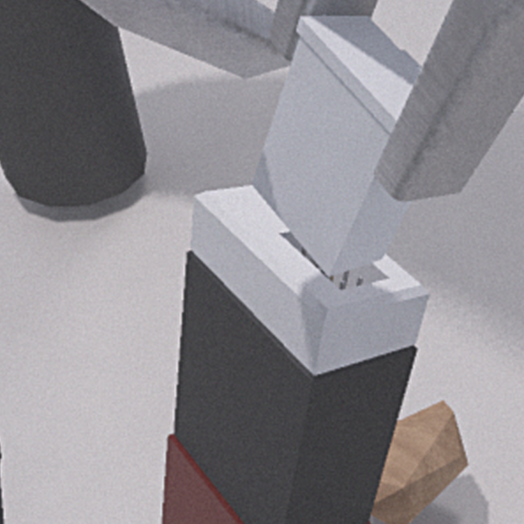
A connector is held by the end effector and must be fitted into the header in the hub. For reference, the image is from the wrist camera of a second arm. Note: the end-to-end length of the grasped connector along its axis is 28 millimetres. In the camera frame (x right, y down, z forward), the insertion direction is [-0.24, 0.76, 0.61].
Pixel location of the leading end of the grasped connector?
(316, 223)
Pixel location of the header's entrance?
(334, 255)
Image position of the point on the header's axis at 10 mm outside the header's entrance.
(343, 209)
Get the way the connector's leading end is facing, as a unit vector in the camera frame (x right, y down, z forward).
[-0.40, 0.58, 0.71]
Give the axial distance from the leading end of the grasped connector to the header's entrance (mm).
20.3
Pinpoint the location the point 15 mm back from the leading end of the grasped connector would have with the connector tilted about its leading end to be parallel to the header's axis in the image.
(332, 131)
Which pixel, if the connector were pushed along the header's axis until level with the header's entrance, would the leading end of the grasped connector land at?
(297, 330)
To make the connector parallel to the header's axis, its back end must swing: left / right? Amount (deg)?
10° left
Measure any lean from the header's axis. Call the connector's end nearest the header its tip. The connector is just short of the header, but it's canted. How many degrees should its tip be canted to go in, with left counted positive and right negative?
-10°
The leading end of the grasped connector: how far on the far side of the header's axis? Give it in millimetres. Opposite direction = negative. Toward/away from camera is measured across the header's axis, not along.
-26.5
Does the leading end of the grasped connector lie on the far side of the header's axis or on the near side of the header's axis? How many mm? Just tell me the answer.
26.5 mm to the near side
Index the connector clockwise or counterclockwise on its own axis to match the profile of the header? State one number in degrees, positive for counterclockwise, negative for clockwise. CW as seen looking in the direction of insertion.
-6
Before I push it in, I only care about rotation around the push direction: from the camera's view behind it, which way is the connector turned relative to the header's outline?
Counterclockwise
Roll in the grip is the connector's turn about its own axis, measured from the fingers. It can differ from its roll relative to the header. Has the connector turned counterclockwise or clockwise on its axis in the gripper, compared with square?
counterclockwise
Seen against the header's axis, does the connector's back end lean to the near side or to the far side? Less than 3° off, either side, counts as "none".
near side
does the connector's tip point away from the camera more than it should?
yes
